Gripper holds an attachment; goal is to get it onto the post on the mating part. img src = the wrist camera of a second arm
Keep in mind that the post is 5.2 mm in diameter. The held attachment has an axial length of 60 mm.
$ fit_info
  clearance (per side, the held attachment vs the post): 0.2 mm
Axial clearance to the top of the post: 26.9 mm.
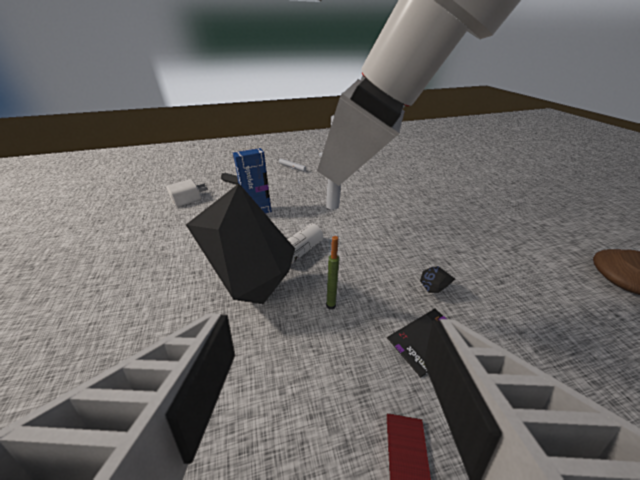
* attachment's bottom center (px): [332, 206]
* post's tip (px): [335, 237]
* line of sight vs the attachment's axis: 59 degrees
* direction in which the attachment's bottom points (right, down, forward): [-0.01, 0.78, 0.62]
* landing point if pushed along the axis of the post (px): [331, 235]
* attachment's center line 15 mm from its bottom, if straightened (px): [333, 187]

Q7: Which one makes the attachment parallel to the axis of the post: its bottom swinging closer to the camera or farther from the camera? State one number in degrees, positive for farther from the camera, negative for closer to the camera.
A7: 1
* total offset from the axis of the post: 4 mm
